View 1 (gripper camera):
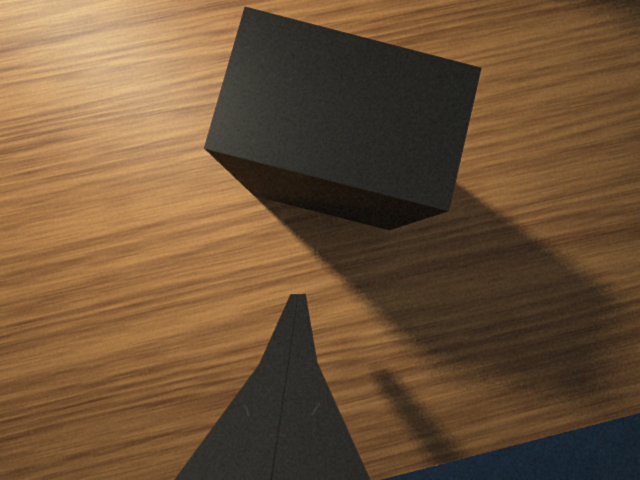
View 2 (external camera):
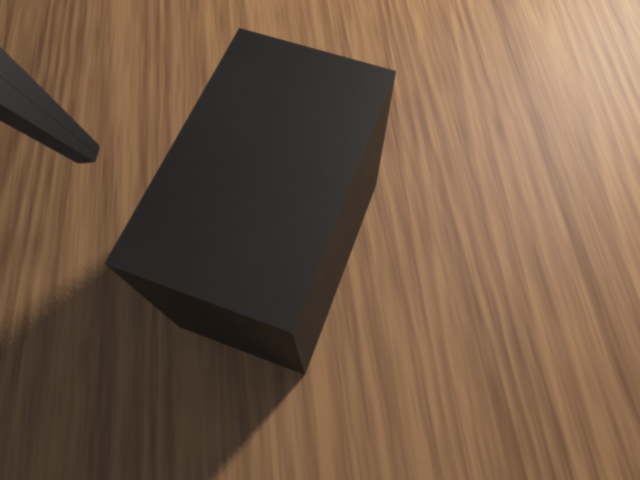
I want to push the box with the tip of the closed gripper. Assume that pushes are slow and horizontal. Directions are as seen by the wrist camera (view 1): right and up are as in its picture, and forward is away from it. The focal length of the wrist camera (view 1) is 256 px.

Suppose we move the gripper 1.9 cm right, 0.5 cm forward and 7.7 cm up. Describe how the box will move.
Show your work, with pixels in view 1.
The push goes from (298, 299) to (331, 168).
In view 1, it goes mostly up.
The center of mass is at (336, 149).
The push's line passes through the center of mass.
Pushing up, through the center of mass, slides it with almost no turn.
Answer: It slides along with almost no turn.

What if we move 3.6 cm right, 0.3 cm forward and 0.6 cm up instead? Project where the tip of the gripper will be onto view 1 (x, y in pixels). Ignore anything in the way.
(360, 287)

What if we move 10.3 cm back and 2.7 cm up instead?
(249, 284)

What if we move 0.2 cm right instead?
(301, 299)

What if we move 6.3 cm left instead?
(189, 299)

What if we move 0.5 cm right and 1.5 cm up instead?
(307, 274)

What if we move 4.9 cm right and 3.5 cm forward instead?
(372, 288)
